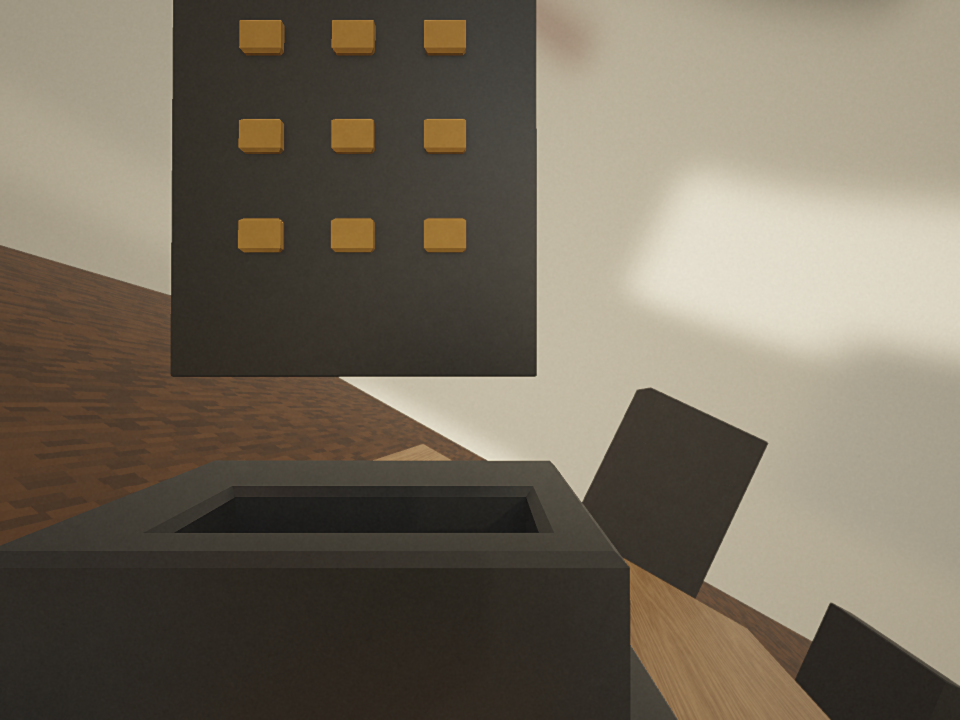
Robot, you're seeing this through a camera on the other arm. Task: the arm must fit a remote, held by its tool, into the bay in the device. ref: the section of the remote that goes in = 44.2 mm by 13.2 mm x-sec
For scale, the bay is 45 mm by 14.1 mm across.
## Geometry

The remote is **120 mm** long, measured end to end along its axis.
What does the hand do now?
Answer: It's lined up and straight, so push it straight in.
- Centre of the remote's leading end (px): [368, 374]
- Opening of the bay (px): [368, 505]
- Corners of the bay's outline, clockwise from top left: [162, 528], [235, 488], [525, 488], [541, 528]
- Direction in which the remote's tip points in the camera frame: [0.00, 1.00, -0.01]
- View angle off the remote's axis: 88°
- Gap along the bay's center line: 0.0180 m
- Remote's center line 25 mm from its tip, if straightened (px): [369, 193]
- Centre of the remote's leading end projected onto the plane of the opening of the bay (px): [368, 505]
